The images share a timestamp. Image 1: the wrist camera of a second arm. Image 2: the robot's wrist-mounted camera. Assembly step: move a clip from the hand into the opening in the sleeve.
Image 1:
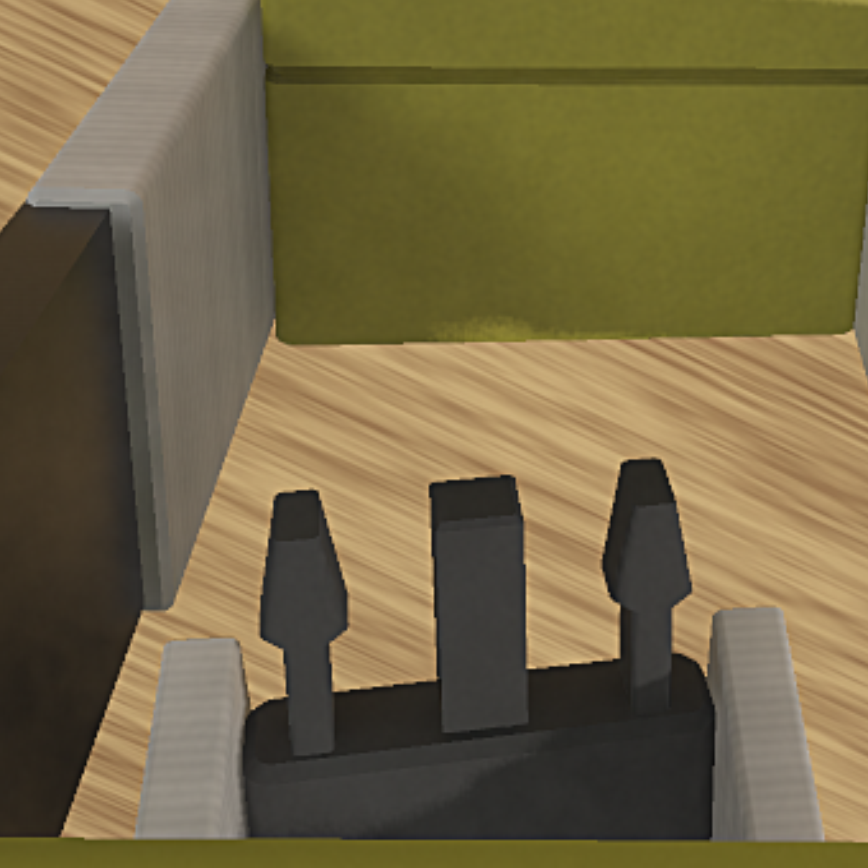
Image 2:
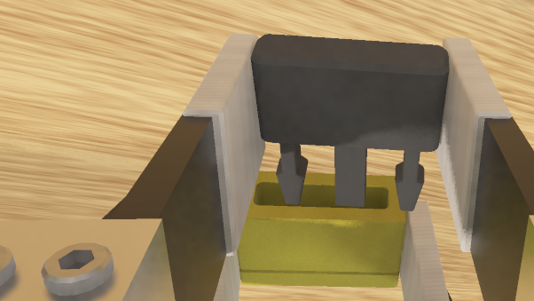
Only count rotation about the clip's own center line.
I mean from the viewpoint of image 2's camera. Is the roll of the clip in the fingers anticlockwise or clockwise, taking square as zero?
clockwise

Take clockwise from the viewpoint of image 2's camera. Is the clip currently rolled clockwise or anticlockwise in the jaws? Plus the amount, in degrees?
clockwise, 4.9°

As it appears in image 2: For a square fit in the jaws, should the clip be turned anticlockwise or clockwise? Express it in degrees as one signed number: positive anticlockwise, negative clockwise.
4.9
